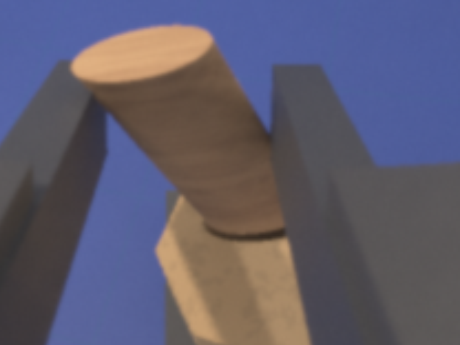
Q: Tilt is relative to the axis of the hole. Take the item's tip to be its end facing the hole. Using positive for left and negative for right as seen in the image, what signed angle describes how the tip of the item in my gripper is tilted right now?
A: -14.2°
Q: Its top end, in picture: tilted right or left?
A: left
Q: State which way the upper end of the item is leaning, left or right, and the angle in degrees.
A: Left, 14.2 degrees
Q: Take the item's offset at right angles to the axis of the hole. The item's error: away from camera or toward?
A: Toward the camera.
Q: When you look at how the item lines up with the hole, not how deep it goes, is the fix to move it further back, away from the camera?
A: Yes
